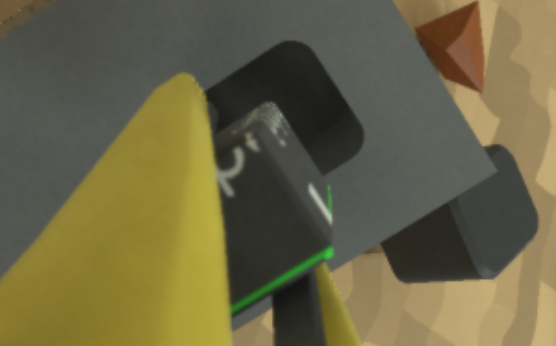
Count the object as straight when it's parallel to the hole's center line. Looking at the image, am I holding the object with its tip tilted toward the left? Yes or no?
No
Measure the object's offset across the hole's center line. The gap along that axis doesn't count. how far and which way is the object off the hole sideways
5 mm left
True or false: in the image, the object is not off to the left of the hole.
False
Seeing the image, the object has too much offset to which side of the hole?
The left
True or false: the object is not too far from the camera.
False
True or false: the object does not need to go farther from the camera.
True
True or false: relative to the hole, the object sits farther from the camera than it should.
True
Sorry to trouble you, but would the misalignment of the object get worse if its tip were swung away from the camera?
Yes
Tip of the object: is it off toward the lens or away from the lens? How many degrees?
Away from the lens, 10.2°
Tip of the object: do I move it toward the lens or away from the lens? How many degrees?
Toward the lens, 10.2°
